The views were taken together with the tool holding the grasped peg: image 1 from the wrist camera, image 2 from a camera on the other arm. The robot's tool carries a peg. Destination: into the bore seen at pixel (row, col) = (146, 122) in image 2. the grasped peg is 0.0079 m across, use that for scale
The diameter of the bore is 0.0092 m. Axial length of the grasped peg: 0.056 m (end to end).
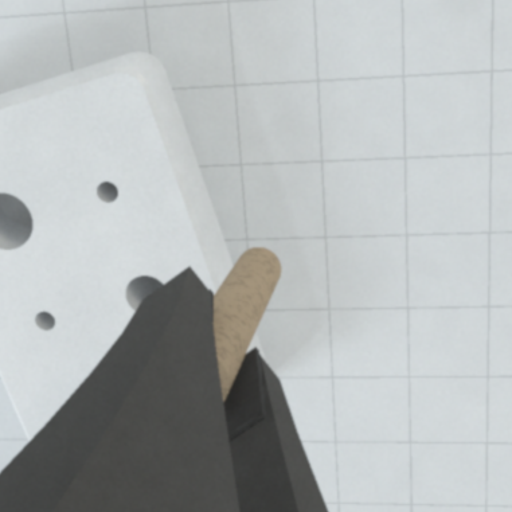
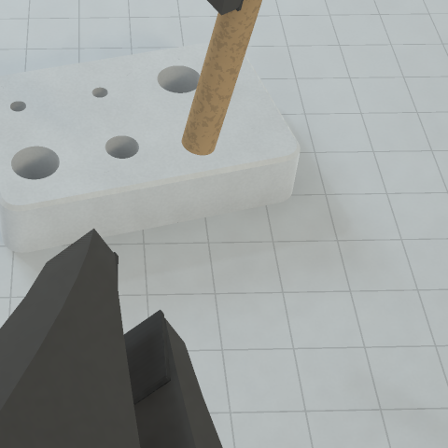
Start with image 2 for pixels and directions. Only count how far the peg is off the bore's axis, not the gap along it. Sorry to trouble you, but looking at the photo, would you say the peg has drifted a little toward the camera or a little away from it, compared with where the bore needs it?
toward
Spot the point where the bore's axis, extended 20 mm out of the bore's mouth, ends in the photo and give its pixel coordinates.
(122, 89)
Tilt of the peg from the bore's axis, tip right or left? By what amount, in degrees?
left, 9°
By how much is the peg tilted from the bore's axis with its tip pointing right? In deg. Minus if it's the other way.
-9
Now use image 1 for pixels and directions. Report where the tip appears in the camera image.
(258, 269)
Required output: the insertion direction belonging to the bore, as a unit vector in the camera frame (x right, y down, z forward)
[0.15, -0.34, 0.93]
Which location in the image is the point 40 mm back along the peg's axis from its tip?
(219, 339)
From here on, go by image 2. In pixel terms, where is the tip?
(198, 143)
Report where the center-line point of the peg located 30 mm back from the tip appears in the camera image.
(230, 37)
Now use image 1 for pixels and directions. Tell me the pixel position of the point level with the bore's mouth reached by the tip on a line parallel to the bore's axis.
(271, 217)
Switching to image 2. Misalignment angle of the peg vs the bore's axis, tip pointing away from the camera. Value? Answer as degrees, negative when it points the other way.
-2
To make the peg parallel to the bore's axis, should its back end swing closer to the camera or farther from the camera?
closer
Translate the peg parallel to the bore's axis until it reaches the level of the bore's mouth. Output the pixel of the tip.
(191, 220)
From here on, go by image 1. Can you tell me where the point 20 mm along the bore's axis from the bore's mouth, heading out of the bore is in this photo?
(124, 339)
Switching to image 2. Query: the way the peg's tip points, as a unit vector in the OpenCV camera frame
[-0.17, 0.72, 0.67]
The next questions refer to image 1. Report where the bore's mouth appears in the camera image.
(146, 295)
